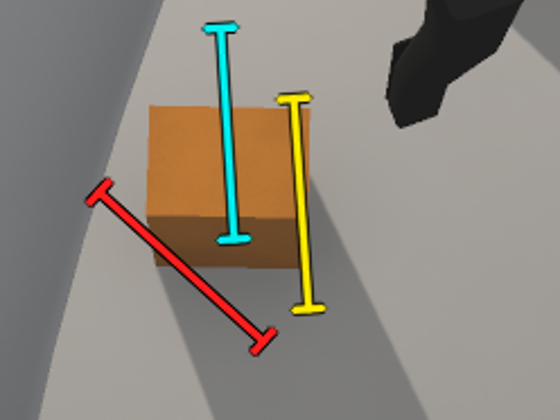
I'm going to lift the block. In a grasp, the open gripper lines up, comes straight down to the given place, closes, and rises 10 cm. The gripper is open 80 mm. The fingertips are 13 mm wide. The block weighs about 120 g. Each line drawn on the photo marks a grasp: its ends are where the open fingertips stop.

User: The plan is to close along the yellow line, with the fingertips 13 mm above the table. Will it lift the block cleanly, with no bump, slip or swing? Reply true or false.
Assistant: true
